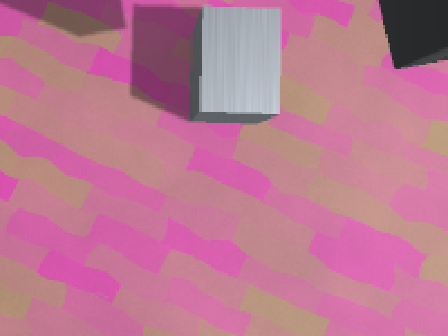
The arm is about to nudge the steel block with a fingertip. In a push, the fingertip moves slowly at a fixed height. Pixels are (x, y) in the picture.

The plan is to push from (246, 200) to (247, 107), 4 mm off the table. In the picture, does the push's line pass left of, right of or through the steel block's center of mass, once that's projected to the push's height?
Right of it

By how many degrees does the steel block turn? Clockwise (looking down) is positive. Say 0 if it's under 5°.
-13
